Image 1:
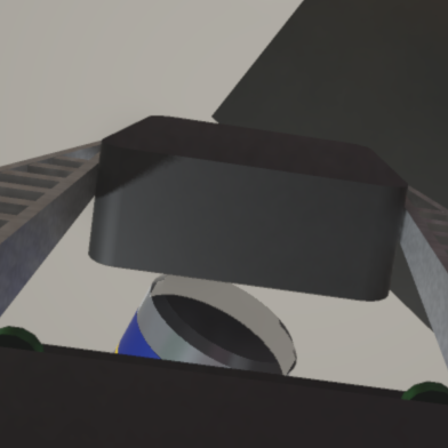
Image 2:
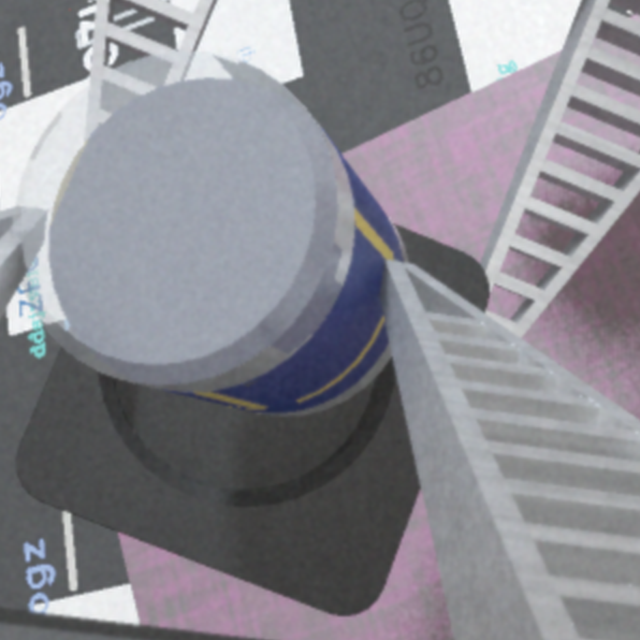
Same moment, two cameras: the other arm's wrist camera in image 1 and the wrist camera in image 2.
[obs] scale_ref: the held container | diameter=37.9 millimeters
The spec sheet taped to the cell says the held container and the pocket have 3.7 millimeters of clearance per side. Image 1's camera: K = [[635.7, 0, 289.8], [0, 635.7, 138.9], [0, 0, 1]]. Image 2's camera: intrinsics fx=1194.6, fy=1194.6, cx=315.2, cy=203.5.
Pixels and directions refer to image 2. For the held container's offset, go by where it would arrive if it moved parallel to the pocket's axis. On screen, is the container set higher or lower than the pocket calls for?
higher
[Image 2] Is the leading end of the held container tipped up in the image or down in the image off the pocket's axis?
down
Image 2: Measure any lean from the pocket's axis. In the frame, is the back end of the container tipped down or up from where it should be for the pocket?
up
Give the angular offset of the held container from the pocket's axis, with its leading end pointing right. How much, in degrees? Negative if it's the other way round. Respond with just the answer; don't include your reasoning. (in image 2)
20
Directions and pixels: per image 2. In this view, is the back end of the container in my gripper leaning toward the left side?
Yes
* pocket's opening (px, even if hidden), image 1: [233, 240]
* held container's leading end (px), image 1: [229, 313]
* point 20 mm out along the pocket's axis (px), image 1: [221, 318]
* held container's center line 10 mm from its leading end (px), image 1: [209, 348]
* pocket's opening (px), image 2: [249, 353]
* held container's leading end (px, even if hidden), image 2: [291, 292]
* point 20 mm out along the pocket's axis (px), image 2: [257, 351]
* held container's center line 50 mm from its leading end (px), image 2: [184, 221]
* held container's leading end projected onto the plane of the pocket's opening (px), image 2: [283, 297]
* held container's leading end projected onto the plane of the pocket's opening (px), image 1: [238, 254]
